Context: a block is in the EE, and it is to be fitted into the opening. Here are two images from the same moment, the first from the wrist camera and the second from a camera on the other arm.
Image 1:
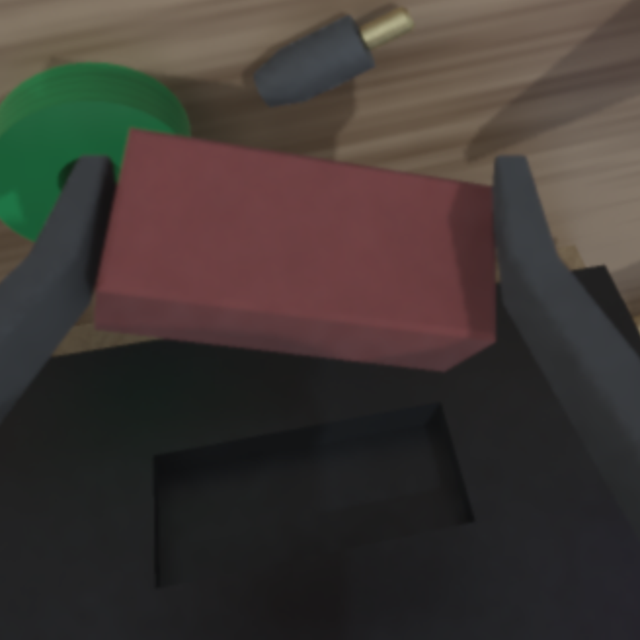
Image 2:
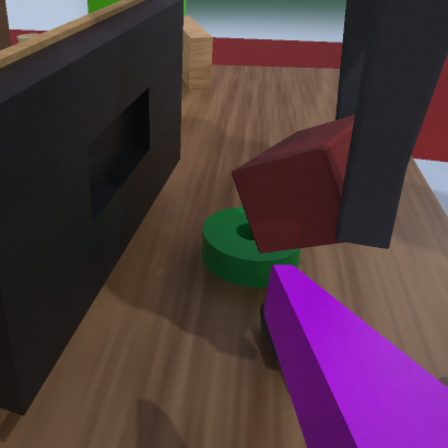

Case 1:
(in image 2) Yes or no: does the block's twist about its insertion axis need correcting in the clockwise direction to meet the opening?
No
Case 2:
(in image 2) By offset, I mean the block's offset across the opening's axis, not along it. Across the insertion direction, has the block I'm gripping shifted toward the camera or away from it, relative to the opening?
It has shifted away from the camera.
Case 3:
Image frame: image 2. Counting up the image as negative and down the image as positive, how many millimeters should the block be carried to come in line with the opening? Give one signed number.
-5.8 mm
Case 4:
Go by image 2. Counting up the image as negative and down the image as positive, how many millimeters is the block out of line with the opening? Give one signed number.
+5.8 mm
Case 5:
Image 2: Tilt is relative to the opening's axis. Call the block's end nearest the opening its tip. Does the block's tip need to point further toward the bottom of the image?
No
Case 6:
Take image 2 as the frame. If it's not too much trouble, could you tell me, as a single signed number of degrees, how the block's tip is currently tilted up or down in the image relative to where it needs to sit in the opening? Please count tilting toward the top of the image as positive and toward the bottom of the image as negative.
-20°
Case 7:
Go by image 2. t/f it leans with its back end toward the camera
true
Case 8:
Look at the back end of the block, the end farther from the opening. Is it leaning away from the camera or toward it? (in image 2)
Toward it
